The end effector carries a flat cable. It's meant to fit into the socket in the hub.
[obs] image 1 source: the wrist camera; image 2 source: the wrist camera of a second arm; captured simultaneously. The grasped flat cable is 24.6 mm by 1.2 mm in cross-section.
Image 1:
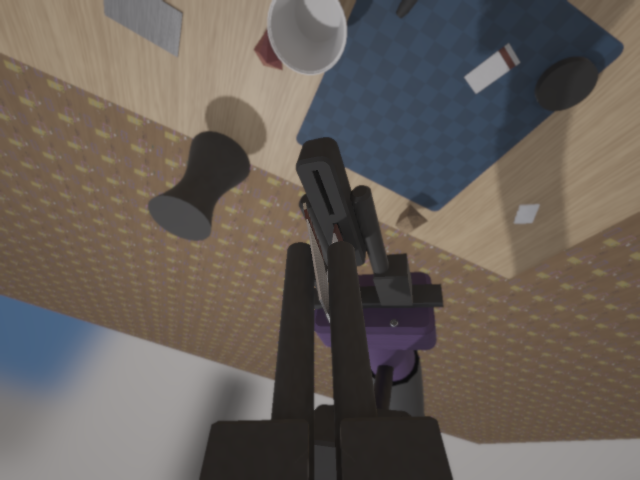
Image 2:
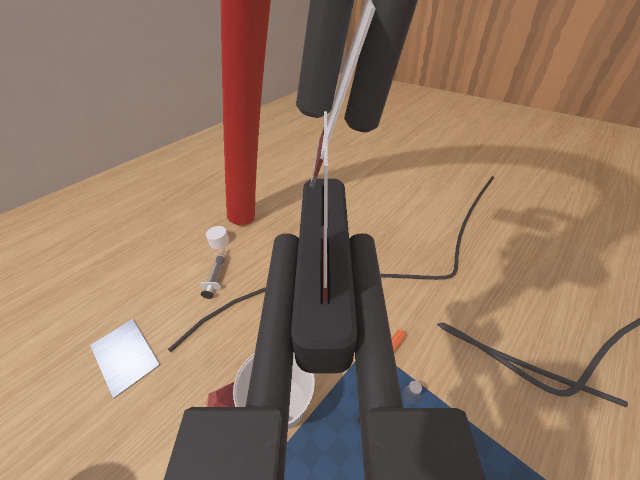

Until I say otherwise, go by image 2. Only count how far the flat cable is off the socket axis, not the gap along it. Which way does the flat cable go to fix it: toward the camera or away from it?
Away from the camera, 2.1 mm.

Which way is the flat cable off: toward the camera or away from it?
Toward the camera, 2.1 mm.

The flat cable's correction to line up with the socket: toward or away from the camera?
Away

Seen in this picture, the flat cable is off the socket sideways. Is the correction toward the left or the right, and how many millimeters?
Toward the right, 3.4 mm

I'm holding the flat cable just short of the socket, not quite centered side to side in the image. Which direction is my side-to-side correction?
Rightward.

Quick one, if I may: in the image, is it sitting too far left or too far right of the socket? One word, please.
left

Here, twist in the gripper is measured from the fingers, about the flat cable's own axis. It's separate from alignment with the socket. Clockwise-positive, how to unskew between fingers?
+13°

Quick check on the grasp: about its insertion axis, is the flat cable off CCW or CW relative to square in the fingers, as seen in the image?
CCW

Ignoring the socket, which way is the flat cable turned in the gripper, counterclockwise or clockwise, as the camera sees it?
It's turned counterclockwise in the gripper.

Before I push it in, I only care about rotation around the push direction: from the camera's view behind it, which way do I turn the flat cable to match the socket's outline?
Counterclockwise

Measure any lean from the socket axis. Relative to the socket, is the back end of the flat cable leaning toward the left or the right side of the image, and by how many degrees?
Toward the right side, 18 degrees
